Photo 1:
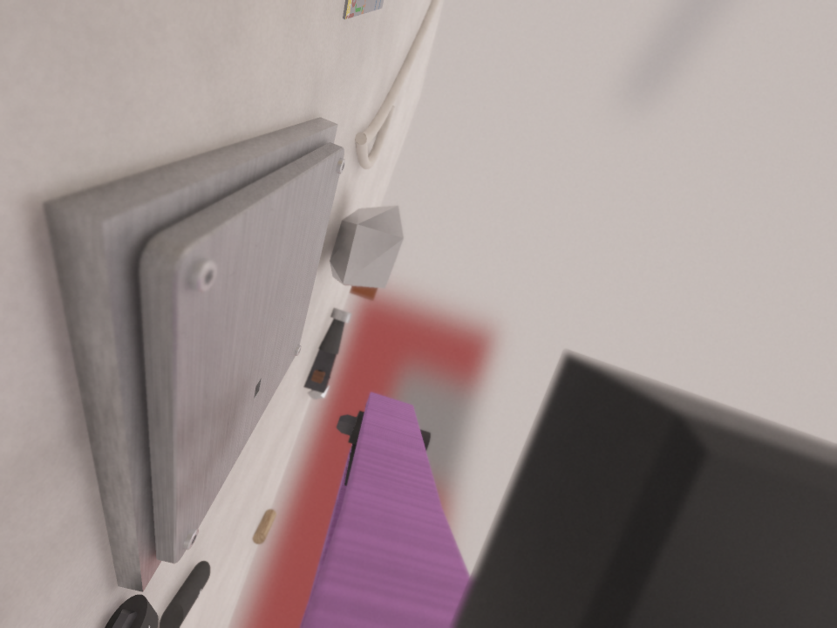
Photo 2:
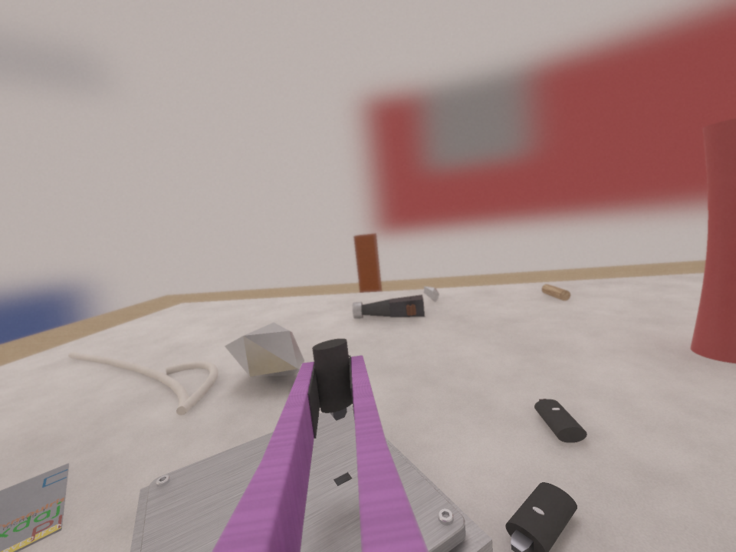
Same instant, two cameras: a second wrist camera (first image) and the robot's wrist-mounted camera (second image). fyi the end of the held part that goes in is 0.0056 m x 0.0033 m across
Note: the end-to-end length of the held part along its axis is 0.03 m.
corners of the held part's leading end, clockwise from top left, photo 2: [333, 418], [342, 414], [344, 417], [336, 420]
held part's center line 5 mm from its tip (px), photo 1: [352, 426]
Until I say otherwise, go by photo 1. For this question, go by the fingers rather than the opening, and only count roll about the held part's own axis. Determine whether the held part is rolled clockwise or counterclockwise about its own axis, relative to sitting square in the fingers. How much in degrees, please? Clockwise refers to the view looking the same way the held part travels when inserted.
counterclockwise, 25.3°
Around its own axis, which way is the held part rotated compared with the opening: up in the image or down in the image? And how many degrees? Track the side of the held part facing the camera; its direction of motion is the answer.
0.0°
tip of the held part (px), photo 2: [339, 417]
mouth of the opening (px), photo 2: [342, 478]
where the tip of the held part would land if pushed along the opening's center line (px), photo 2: [347, 482]
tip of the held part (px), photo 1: [337, 421]
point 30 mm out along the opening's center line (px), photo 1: [347, 416]
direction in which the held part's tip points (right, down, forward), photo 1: [-0.94, -0.33, -0.11]
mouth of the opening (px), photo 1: [257, 388]
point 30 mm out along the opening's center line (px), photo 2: [333, 409]
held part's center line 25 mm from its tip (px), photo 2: [331, 355]
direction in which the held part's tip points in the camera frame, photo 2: [0.10, 0.98, 0.16]
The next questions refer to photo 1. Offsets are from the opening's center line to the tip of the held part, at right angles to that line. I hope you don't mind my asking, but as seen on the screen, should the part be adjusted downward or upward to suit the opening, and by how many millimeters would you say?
Upward, 2.5 mm
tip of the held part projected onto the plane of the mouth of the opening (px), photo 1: [253, 396]
